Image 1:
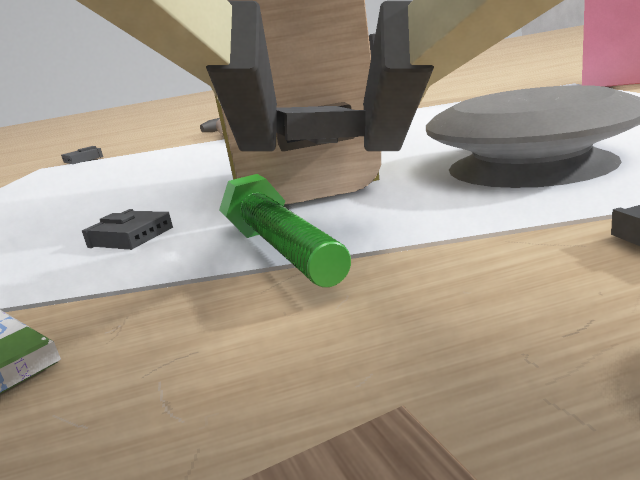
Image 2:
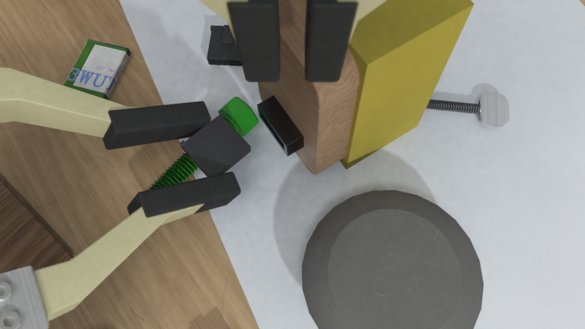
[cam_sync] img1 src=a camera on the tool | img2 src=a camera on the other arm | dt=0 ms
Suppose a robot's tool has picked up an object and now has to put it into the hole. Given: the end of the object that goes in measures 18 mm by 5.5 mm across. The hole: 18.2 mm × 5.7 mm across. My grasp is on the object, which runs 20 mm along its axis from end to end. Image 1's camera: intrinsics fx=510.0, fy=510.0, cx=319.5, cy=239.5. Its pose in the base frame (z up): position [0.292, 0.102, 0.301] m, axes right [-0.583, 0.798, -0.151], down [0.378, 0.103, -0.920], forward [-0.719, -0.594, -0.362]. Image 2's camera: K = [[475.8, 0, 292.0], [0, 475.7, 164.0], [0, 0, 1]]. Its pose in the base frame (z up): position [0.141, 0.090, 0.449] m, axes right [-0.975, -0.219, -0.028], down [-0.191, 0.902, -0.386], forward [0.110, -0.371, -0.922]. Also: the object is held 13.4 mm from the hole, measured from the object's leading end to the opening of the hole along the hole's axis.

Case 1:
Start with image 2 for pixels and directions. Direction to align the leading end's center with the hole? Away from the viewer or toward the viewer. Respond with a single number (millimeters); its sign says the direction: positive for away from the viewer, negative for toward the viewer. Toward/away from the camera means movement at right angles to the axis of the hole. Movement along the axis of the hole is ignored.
+3
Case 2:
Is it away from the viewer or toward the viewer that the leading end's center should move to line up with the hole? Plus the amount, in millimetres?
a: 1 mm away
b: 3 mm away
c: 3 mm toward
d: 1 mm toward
b
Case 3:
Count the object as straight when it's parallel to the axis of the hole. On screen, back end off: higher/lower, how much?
Lower, 9°
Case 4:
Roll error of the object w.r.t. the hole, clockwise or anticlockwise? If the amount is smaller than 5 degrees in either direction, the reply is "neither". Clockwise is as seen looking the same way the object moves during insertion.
clockwise
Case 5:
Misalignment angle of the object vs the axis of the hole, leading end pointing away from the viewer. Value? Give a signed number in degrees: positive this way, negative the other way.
+4
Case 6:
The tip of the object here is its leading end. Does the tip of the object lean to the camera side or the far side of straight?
It leans to the far side, by 4°.
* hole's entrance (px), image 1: (315, 128)
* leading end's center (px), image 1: (303, 117)
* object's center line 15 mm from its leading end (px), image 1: (321, 123)
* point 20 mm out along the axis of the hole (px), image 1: (326, 138)
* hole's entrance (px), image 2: (272, 130)
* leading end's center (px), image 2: (236, 132)
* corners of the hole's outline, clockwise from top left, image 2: (260, 110), (283, 144), (284, 150), (261, 117)
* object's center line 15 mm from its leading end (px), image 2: (206, 156)
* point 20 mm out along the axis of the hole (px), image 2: (229, 155)
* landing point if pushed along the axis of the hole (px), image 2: (265, 115)
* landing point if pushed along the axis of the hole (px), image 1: (297, 112)
